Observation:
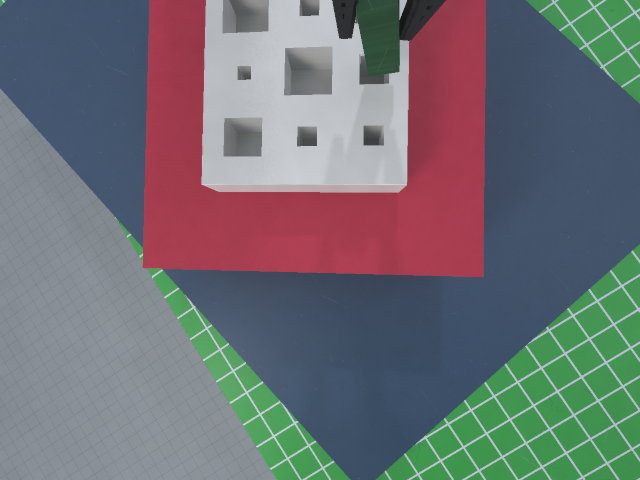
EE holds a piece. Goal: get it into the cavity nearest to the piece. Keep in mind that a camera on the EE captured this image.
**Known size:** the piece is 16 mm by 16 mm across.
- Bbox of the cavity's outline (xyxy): [360, 54, 389, 83]
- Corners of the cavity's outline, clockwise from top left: (360, 55), (389, 54), (389, 82), (360, 83)
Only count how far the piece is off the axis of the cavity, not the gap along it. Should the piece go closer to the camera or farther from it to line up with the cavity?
Farther
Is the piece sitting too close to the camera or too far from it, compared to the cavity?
Too close
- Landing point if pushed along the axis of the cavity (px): (381, 72)
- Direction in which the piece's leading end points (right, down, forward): [0.29, 0.02, 0.96]
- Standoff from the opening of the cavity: 11.1 mm
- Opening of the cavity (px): (374, 69)
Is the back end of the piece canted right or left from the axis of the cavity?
Left
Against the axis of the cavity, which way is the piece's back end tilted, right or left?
Left
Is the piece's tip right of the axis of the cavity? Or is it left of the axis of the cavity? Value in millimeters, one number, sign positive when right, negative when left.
+4.1
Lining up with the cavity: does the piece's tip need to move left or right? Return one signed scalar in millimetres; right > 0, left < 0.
-4.1
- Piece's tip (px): (384, 59)
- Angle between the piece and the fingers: 18 deg
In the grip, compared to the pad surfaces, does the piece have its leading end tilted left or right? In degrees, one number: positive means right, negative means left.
+18
